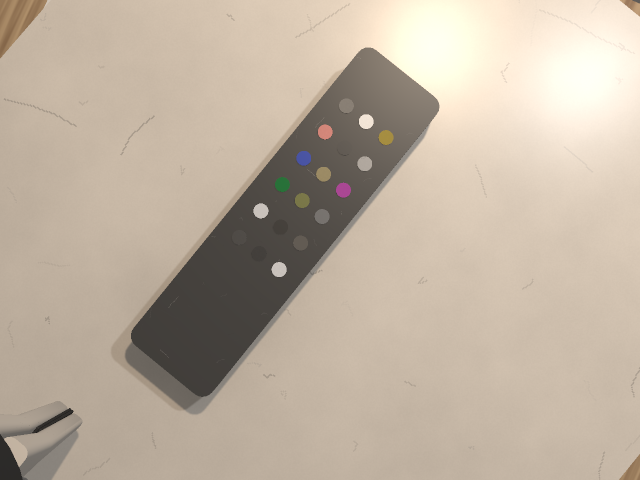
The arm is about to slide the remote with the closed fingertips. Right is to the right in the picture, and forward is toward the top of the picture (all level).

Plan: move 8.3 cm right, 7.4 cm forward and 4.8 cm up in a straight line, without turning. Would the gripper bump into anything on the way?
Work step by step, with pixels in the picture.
Path of the gripper's tip: (67, 414) to (229, 255)
Height above the table: 1.4 cm to 6.2 cm
Nothing is in the way.
Answer: No
